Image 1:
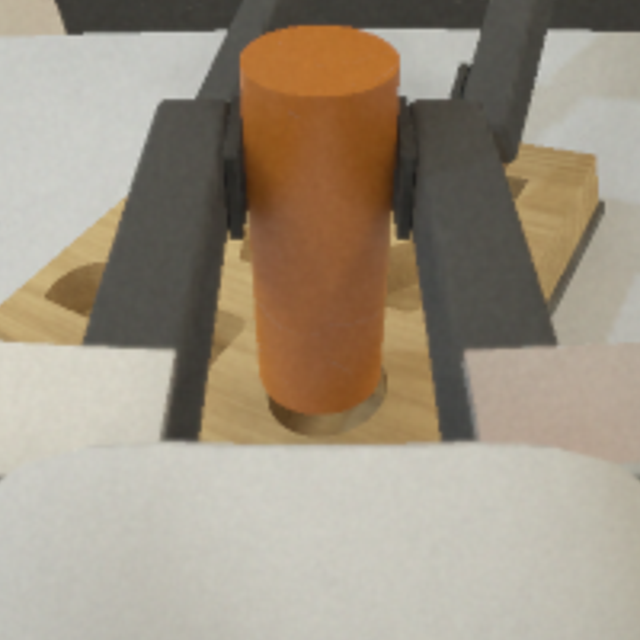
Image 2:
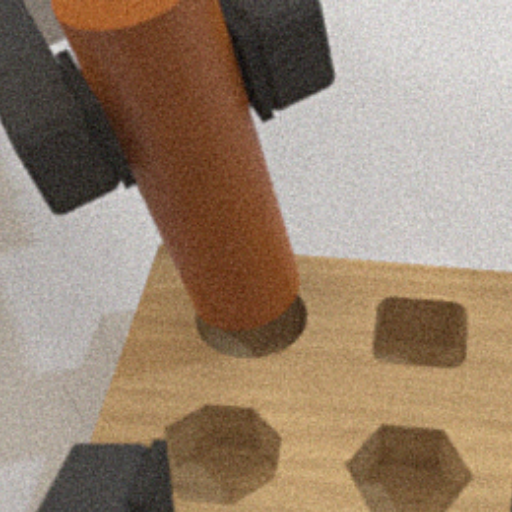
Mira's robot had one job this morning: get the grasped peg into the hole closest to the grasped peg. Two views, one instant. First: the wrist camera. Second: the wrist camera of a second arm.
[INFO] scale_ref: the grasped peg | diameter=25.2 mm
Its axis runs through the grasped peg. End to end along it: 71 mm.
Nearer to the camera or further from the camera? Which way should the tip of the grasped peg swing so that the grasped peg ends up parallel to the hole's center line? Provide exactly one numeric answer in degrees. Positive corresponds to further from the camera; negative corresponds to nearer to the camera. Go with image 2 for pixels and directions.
-3
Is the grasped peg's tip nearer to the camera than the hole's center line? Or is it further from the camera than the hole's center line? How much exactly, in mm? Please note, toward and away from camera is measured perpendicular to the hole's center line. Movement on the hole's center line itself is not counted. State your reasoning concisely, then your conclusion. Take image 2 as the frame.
Image 2: tip at (246, 286), hole at (251, 317)
Image 1: tip at (320, 368), hole at (327, 388)
Let g be the gap along the axis, d the offset away from image 2's camera, and s the offset to the right in image 2
s ≈ -0.5 mm
In image 2 it looks 6.8 mm out along the axis: 0.71 g + 0.7 d = 6.8
In image 1 it looks 4.5 mm out along the axis: 0.67 g - 0.64 d + 0.38 s = 4.5
Solving: g = 8.3 mm, d = 1.3 mm
Answer: further, 1.3 mm
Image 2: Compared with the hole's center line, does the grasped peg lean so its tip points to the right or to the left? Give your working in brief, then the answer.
Tip at (246, 286)
50 mm back along its center line: (171, 94)
If it were straight, that would be at (222, 76)
The difference has a component of 52.0 px to the left
At about 5.67 px/mm, that's 52.0 / 5.67 = 9.2 mm
Its tail end leans asin(9.2 / 50) = 11° that way, so its tip points to the right
Answer: right
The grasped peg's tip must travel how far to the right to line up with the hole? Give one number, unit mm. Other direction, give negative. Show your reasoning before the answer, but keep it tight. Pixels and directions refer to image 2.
Tip at (246, 286), hole at (251, 317)
Gap along the axis ≈ 8.3 mm
Pushed straight in, it lands at (249, 313)
Its miss has a component of 2.1 px to the left
Scale that way ≈ 4.3 px/mm
Offset = 2.1 / 4.3 = 0.5 mm
Answer: 0.5
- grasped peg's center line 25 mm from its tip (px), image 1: (320, 278)
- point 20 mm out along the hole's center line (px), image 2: (244, 249)
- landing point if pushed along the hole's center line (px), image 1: (327, 393)
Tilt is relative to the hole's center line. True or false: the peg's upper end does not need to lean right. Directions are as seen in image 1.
true
